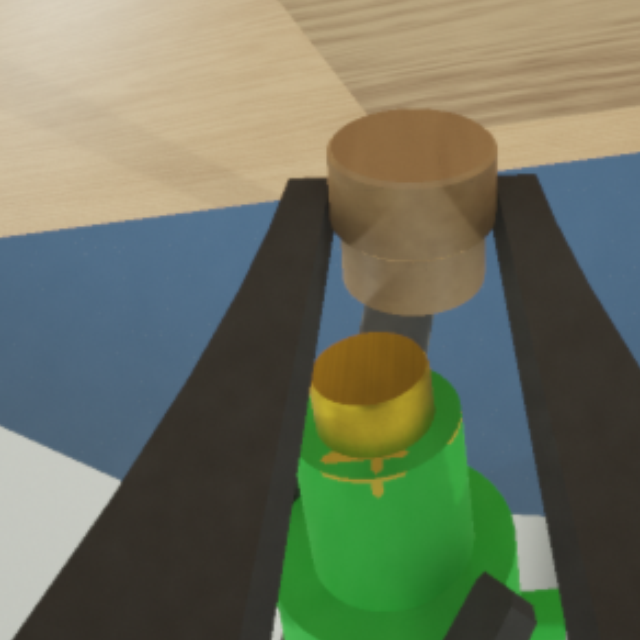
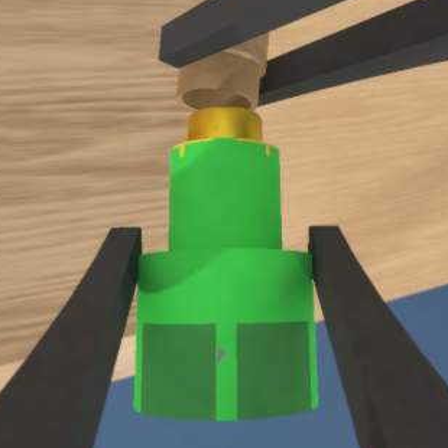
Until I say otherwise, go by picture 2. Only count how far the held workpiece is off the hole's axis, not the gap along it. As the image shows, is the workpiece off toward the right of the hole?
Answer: Yes
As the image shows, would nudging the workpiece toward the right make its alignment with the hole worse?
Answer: Yes
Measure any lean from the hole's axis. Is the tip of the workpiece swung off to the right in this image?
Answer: No.
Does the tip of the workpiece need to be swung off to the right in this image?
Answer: Yes.
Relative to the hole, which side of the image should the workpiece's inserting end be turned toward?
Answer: Right
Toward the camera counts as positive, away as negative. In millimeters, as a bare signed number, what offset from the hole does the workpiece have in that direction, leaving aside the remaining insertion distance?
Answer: 14.1
